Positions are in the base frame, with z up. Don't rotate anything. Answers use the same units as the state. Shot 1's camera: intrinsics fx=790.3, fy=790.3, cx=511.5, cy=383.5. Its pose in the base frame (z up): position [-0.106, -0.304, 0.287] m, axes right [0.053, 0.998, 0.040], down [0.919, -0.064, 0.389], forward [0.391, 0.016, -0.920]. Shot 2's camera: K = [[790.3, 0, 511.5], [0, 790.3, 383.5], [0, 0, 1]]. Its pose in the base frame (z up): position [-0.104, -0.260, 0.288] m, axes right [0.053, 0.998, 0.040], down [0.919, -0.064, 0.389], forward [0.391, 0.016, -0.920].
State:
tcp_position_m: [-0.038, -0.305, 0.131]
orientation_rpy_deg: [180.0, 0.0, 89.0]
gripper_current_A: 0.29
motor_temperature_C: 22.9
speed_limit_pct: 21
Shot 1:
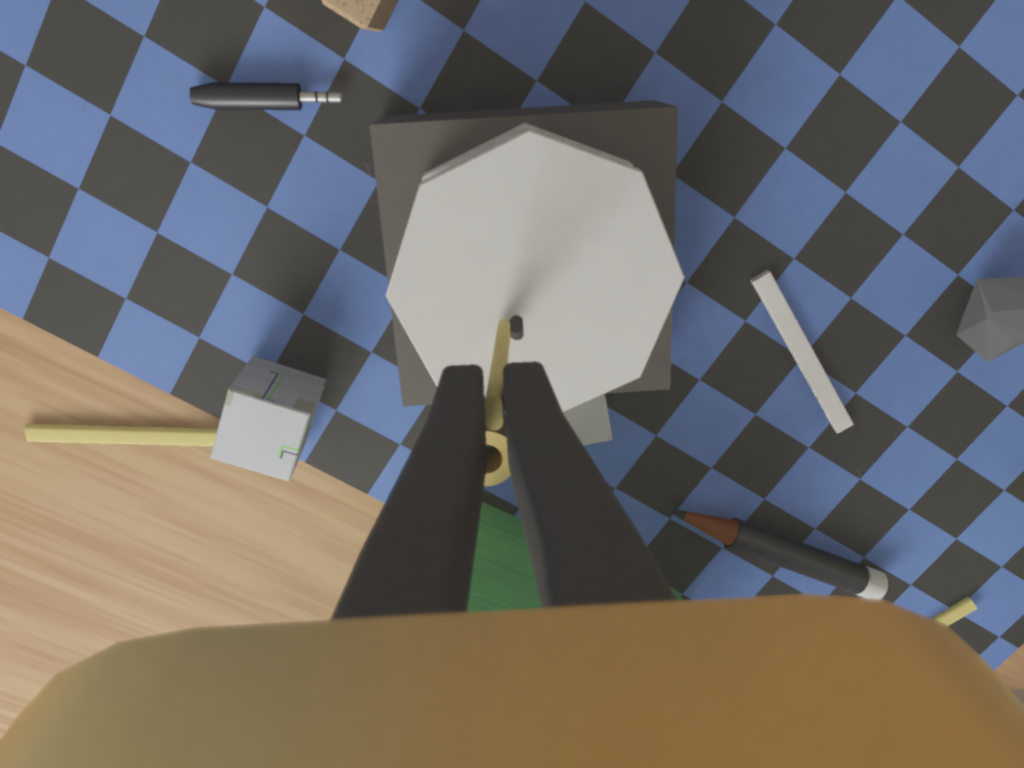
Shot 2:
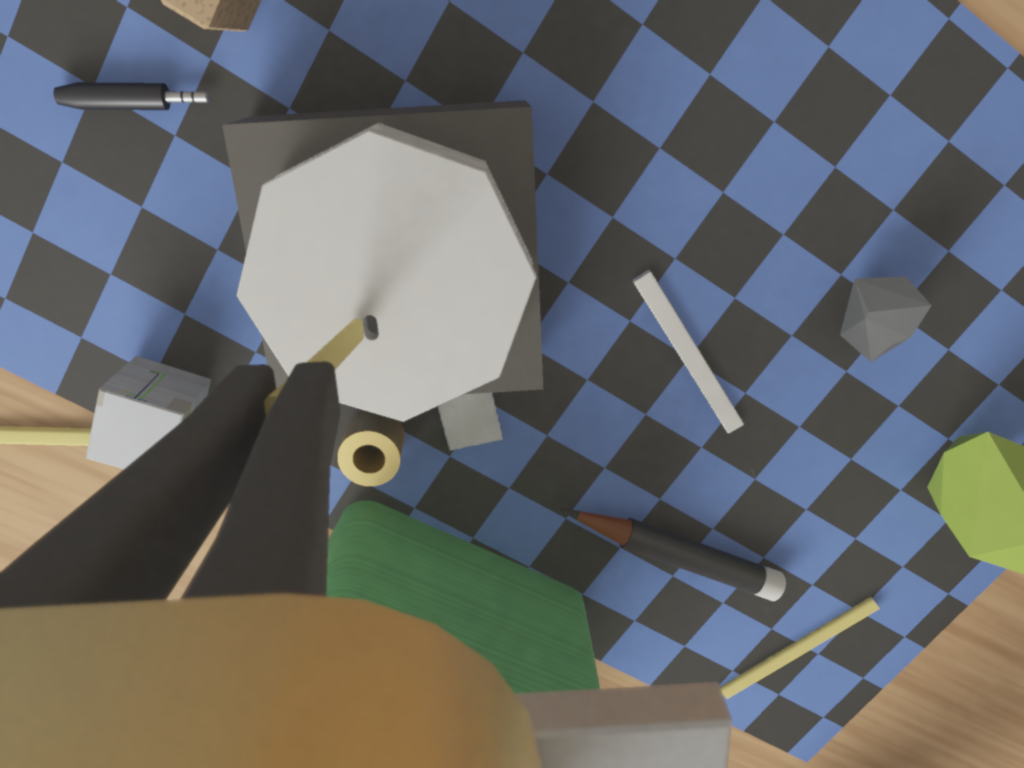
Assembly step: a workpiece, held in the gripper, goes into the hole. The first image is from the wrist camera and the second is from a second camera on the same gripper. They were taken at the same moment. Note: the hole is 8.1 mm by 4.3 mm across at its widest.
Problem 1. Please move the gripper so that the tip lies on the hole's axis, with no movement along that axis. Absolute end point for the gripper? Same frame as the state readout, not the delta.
[-0.038, -0.301, 0.131]

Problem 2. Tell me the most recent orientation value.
[180.0, 0.0, 89.0]
